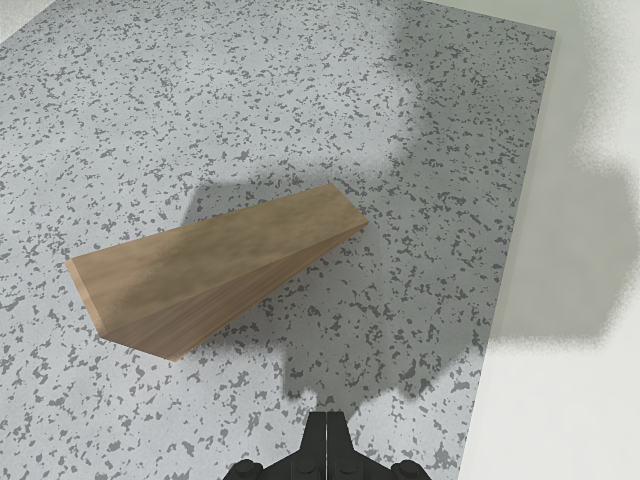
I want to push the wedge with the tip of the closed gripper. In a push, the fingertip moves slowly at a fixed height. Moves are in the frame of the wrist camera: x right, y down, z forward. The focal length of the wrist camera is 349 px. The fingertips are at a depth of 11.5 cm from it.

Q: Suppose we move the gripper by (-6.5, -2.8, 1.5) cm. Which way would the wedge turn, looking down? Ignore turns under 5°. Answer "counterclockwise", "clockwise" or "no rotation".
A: clockwise

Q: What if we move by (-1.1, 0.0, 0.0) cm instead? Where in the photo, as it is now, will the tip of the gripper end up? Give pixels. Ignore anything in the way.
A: (294, 425)

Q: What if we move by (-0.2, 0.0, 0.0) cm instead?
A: (319, 425)
